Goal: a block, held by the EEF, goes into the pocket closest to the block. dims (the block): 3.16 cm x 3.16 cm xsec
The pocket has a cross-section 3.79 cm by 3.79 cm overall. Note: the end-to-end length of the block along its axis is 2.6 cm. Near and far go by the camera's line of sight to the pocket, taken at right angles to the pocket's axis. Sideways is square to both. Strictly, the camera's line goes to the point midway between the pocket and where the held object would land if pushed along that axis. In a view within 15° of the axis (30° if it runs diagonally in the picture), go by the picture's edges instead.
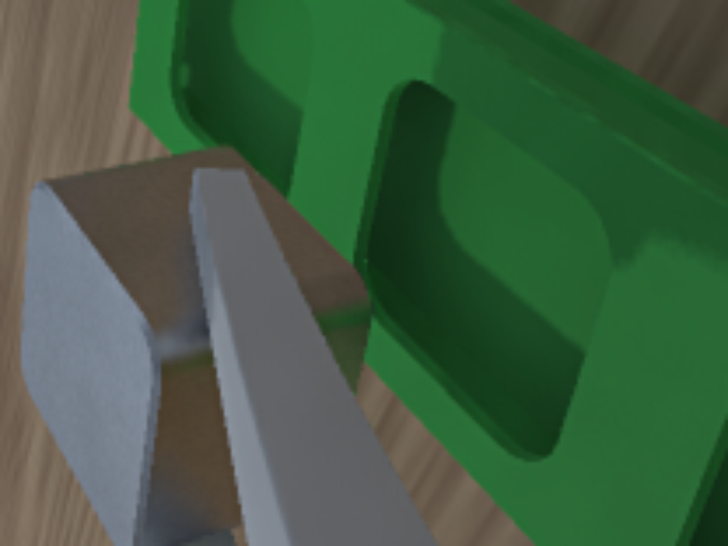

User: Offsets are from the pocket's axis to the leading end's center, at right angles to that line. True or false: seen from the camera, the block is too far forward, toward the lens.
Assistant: False
